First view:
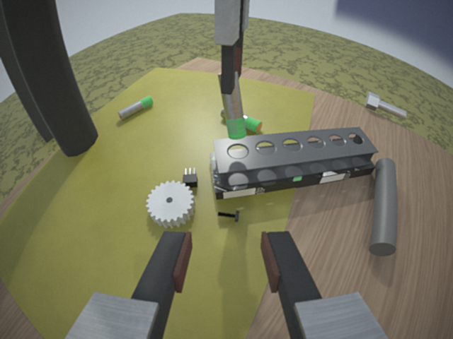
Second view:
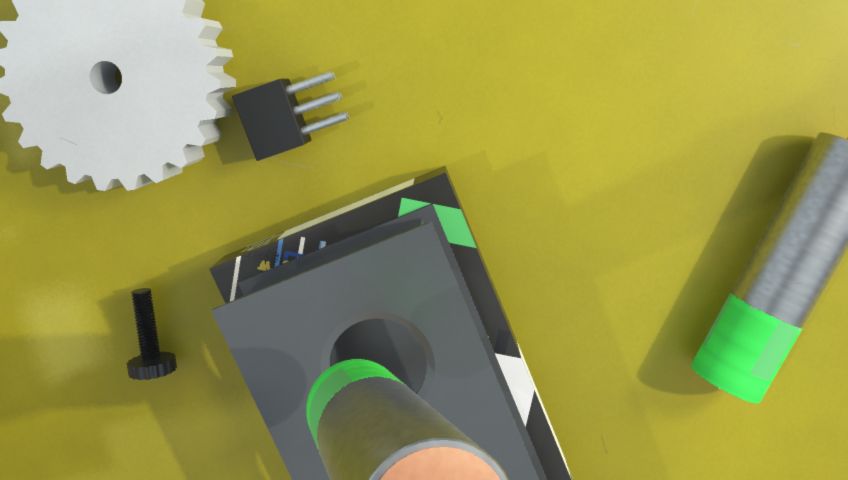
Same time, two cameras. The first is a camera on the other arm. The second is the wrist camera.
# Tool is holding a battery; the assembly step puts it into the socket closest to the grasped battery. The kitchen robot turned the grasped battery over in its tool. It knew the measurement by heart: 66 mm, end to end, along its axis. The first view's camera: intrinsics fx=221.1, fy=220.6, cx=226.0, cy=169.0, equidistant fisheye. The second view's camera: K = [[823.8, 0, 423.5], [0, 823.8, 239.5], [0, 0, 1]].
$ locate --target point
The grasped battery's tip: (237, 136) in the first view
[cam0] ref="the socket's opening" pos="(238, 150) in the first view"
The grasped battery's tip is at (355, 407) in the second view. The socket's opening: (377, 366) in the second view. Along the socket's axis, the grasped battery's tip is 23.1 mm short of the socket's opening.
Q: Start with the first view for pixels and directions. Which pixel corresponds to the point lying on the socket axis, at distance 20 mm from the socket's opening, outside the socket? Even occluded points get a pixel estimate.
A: (238, 137)
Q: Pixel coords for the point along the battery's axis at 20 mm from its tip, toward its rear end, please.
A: (234, 117)
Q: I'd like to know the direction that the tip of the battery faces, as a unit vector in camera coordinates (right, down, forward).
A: [0.16, 0.83, 0.53]
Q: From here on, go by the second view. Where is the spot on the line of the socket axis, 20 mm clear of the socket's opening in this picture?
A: (369, 404)
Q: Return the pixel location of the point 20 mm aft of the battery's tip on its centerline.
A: (372, 431)
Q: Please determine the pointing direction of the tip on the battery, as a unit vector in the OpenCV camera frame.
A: [-0.22, 0.01, 0.98]
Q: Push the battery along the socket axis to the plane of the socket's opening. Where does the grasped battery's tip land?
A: (366, 364)
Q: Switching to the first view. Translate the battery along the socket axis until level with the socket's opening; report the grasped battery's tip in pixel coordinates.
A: (237, 152)
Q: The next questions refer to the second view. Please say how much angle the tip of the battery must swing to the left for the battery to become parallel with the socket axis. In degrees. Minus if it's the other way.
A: -11
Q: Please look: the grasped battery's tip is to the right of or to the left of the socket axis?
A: Left
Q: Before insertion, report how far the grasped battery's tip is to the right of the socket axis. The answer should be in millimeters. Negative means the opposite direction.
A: -2.4
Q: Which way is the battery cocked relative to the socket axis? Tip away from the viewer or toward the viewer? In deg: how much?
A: 15° away
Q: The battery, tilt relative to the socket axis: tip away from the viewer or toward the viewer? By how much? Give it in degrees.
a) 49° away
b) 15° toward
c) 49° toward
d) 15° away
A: d
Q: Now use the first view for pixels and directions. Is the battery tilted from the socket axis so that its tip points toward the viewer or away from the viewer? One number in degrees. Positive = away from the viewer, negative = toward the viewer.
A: -16
